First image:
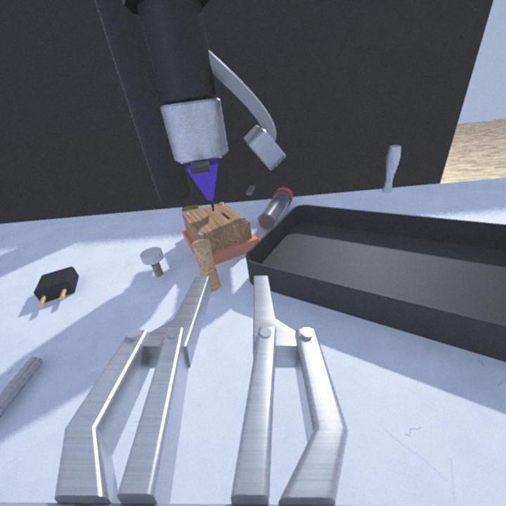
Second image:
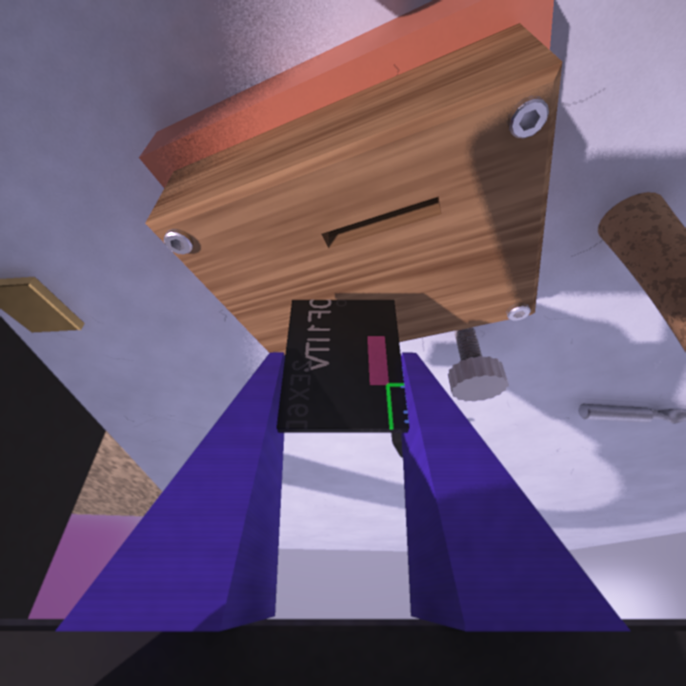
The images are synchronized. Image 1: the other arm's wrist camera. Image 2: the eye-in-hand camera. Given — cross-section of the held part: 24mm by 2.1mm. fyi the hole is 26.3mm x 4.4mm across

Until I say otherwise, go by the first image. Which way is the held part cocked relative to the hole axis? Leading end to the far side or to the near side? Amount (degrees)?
0°
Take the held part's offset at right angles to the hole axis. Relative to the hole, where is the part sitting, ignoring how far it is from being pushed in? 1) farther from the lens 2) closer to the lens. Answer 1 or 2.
1
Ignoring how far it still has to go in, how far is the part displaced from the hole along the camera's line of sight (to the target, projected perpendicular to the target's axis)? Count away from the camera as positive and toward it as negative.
+8.9 mm
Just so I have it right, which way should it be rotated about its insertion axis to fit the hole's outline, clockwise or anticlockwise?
Anticlockwise
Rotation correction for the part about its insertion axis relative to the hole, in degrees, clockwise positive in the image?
-20
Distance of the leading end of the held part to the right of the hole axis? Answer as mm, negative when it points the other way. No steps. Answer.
-13.6
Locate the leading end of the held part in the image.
(213, 208)
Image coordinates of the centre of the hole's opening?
(225, 215)
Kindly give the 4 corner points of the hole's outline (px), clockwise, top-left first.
(220, 213), (223, 212), (231, 218), (228, 219)
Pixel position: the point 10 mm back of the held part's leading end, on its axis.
(211, 200)
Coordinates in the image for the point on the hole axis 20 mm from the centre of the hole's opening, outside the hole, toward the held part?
(222, 201)
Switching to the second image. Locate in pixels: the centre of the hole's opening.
(379, 224)
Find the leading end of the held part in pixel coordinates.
(343, 302)
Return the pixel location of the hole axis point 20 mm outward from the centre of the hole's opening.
(386, 289)
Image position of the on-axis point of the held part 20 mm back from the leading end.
(343, 374)
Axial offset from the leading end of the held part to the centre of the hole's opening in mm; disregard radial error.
10.2 mm
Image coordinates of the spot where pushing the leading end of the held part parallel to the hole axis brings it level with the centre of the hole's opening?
(343, 272)
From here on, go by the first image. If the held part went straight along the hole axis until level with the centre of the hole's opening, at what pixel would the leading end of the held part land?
(214, 215)
